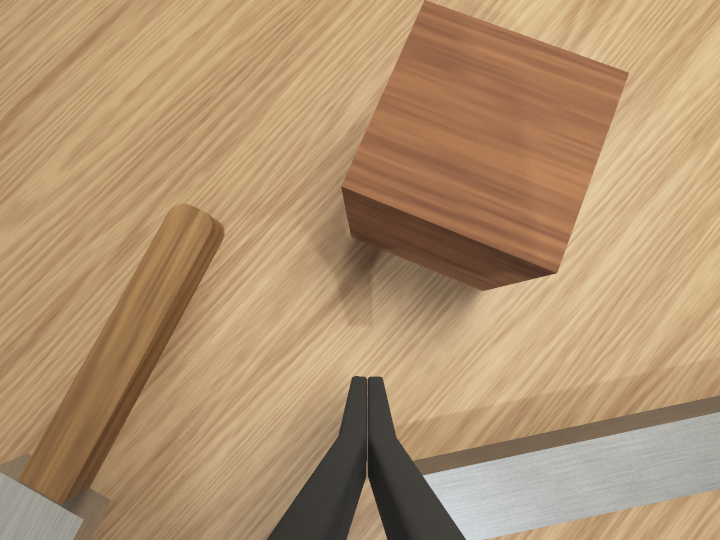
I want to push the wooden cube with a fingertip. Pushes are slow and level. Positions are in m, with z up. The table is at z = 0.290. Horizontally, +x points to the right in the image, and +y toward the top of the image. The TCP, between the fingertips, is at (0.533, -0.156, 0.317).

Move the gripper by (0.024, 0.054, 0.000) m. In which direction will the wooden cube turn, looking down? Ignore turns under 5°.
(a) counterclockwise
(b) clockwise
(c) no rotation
c
